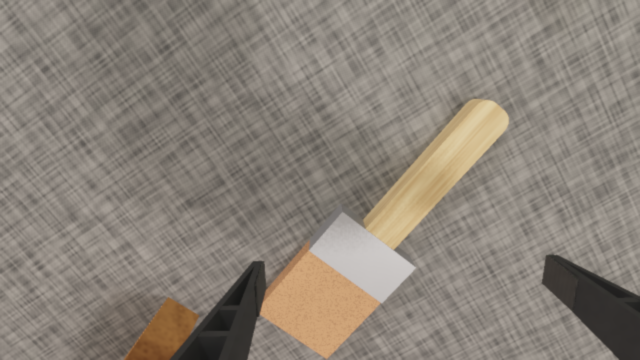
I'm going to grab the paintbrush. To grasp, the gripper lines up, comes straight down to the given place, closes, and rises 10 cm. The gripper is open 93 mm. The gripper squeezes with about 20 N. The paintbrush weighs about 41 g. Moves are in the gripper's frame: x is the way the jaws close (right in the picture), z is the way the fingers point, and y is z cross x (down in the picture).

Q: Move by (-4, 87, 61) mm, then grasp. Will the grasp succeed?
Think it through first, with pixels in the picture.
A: Open fingertips: (283, 358) and (451, 354)
Their height above the table: 8 mm
Way in: clear.
The fingers overlap it by 4 mm from their tips.
They only catch its edge, so the first finger pushes it aside.
Answer: No
